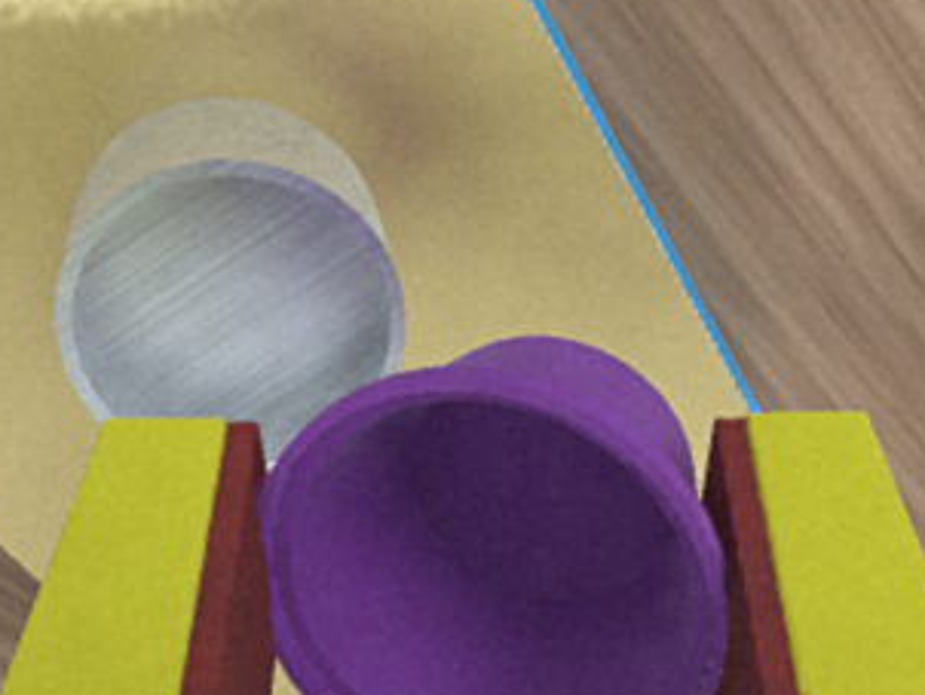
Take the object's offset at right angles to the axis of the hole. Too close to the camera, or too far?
Too far.

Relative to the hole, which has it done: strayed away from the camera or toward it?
away

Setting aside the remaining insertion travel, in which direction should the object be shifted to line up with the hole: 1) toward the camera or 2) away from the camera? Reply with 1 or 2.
1

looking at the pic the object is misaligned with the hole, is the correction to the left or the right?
to the left

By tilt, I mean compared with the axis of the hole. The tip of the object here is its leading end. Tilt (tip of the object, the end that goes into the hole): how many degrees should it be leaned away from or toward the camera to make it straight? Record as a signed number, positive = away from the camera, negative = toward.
-9.4°

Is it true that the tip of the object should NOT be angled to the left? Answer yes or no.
no

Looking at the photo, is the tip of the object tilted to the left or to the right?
To the right.
